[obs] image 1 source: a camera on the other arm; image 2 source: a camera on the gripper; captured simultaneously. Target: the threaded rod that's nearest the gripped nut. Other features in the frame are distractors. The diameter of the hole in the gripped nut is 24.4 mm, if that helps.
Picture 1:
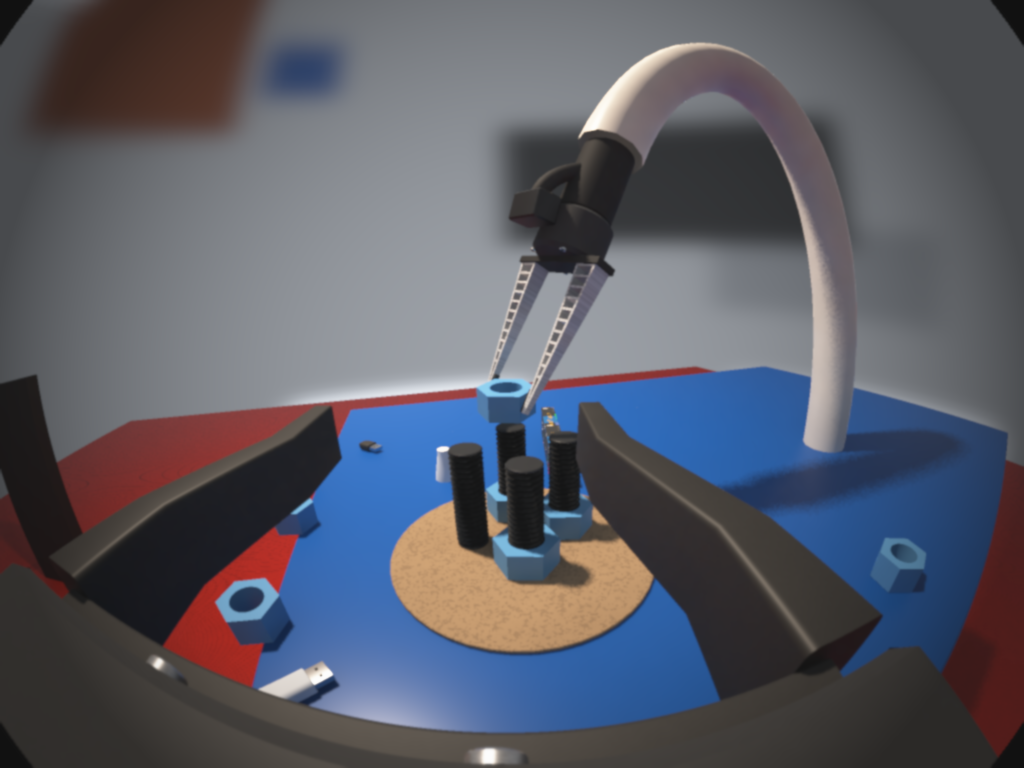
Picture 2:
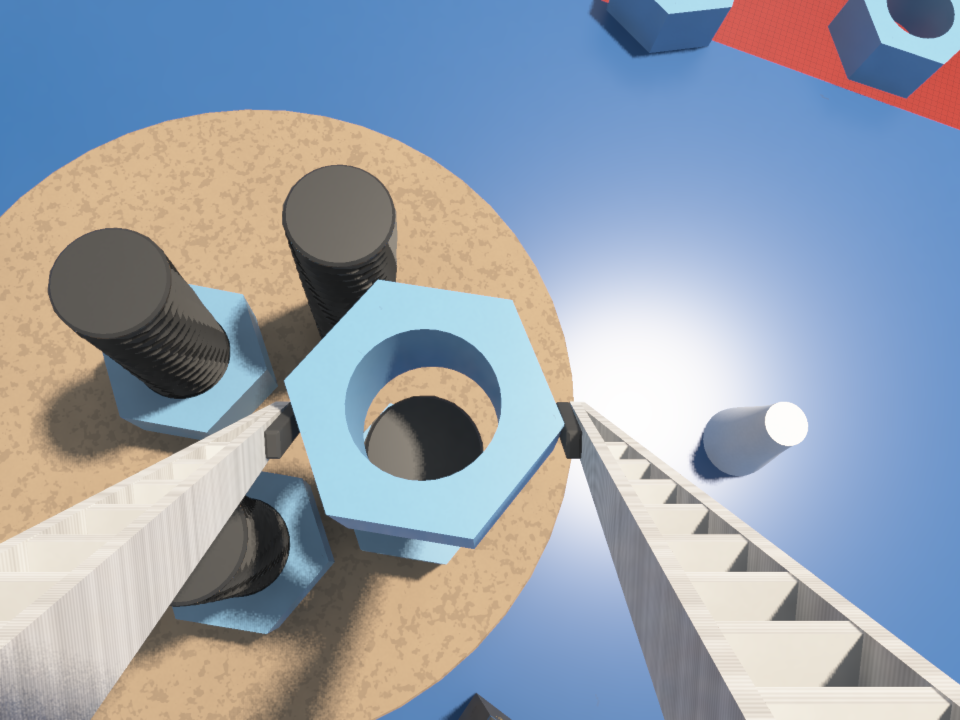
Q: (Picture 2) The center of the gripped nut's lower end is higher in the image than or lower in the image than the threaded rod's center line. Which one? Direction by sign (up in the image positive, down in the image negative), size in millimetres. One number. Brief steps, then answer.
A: Bottom at [431, 431], threaded rod at [424, 453]
Gap along the axis ≈ 10.9 mm
Pushed straight on, it lands at [428, 440]
Its miss has a component of 12.5 px up in the image
Scale that way ≈ 5.15 px/mm
Offset = 12.5 / 5.15 = 2.4 mm
=> +2.4
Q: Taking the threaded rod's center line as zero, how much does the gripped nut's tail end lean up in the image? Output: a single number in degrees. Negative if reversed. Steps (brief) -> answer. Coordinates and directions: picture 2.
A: Bottom at [431, 431]
20 mm back along its center line: [423, 403]
If it were straight, that would be at [436, 410]
The difference has a component of 6.8 px up in the image
At about 6.31 px/mm, that's 6.8 / 6.31 = 1.1 mm
Its tail end leans asin(1.1 / 20) = 3° that way, so its bottom points down in the image
=> +3
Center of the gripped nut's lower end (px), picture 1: [506, 412]
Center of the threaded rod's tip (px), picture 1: [510, 425]
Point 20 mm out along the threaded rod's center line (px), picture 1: [509, 400]
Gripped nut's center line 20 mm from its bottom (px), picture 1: [506, 387]
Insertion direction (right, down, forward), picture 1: [0.03, 0.98, 0.21]
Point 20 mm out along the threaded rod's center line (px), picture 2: [429, 436]
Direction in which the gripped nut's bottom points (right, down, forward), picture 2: [0.00, 0.31, 0.95]
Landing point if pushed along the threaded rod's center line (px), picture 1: [507, 426]
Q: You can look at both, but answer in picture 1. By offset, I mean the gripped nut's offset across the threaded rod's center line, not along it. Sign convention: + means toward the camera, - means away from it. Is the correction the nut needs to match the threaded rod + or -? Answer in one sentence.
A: The correction is -.
